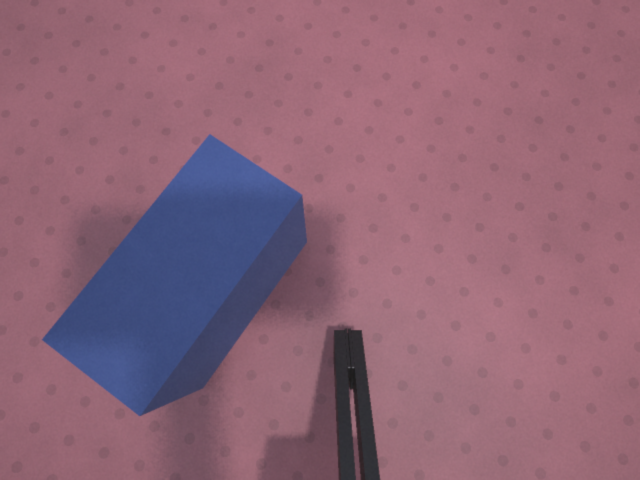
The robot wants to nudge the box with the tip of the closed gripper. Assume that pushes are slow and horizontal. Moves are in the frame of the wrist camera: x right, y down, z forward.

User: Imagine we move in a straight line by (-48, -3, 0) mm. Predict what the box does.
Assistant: It slides, and turns clockwise by about 25° (seen from above).

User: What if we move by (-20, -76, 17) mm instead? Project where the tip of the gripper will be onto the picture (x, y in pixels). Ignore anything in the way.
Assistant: (291, 123)
